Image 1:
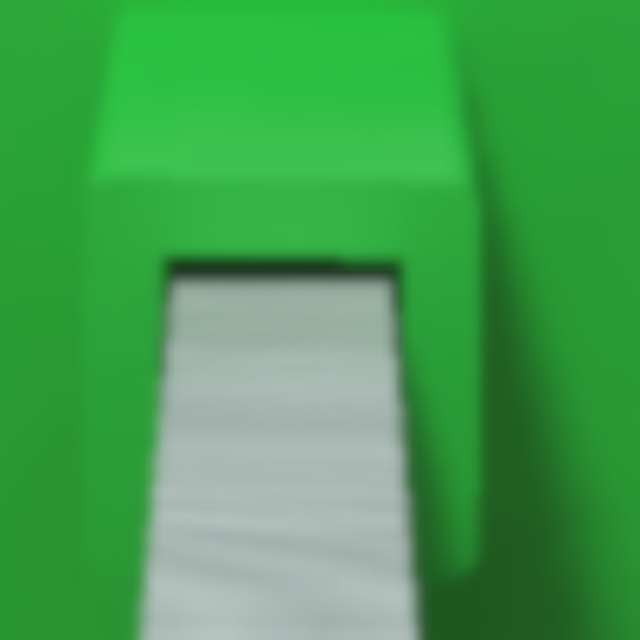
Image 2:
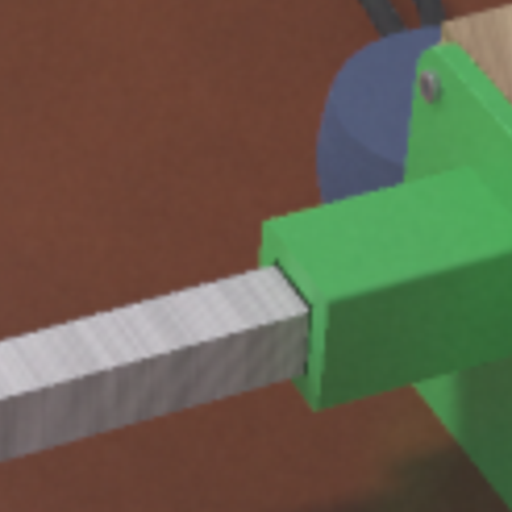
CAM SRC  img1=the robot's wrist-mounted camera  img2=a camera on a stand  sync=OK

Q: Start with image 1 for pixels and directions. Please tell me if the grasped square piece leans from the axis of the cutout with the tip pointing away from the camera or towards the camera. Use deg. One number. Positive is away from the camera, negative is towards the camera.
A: 0
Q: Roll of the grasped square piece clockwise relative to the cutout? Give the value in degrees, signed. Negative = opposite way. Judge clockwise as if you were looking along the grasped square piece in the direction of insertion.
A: 0
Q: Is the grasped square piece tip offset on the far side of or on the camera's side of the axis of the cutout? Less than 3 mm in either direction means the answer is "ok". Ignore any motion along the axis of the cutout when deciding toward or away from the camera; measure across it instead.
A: ok
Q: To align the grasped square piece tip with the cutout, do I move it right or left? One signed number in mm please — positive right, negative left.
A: 0
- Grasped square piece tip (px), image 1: (280, 389)
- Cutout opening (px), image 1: (281, 377)
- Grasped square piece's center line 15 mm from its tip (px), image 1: (279, 512)
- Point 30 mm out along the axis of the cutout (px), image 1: (279, 636)
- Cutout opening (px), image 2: (290, 316)
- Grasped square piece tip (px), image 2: (288, 320)
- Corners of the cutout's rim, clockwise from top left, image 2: (274, 256), (313, 306), (306, 377), (268, 326)
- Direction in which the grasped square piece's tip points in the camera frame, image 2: [0.93, -0.30, 0.22]
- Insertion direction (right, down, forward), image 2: [0.93, -0.29, 0.23]
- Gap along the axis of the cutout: 0 mm
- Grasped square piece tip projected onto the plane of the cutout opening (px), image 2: (290, 319)
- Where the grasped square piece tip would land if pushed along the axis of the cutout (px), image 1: (280, 388)
